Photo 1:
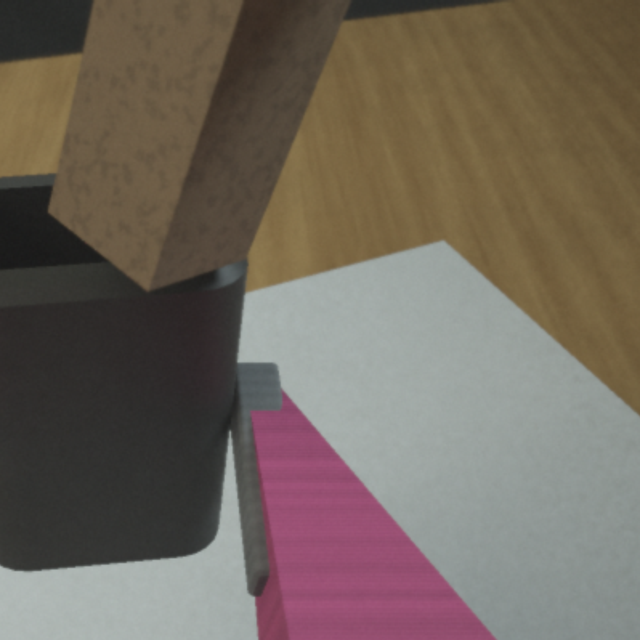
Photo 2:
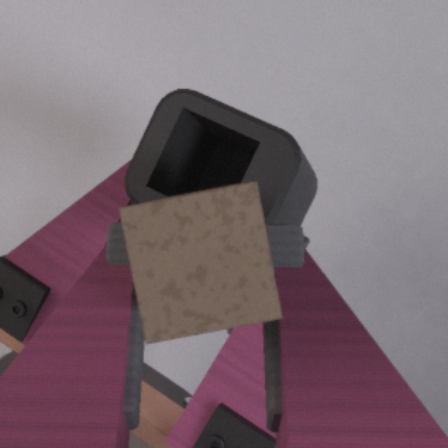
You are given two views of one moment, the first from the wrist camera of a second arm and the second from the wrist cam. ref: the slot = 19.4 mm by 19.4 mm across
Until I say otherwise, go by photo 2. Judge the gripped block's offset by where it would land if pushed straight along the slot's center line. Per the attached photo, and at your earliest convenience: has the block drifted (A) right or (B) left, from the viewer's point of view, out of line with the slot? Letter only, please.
A
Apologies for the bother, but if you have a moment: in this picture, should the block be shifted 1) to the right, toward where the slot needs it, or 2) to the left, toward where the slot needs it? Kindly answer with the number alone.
2
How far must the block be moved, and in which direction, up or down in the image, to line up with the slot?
14 mm up
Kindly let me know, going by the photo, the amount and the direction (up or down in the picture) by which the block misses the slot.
Down, 14 mm
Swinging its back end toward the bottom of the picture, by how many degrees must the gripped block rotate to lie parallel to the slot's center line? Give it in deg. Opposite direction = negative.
-7
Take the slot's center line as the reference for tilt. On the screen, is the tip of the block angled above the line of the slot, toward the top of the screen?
Yes
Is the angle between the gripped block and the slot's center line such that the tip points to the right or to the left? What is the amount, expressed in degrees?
13 deg left
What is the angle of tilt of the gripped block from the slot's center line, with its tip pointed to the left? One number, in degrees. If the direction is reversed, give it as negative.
13
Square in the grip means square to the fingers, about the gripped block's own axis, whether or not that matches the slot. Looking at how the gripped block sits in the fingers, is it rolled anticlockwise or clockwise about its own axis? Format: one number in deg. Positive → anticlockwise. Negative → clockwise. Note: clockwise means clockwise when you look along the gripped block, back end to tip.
12
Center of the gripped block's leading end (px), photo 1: (147, 237)
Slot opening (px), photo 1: (71, 221)
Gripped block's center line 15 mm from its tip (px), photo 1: (190, 100)
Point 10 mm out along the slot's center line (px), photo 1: (67, 141)
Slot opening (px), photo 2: (202, 164)
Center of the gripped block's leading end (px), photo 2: (203, 227)
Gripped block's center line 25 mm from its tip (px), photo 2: (203, 234)
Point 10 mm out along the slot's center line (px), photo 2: (191, 157)
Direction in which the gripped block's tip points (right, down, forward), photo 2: [0.01, -0.09, 1.00]
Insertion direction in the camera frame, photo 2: [0.23, 0.04, 0.97]
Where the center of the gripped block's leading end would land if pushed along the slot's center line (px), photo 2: (207, 228)
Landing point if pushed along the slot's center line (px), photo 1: (147, 271)
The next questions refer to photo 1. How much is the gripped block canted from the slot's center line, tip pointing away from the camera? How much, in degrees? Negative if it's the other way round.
-1
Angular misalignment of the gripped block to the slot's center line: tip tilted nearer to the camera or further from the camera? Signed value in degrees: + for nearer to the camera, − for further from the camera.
1
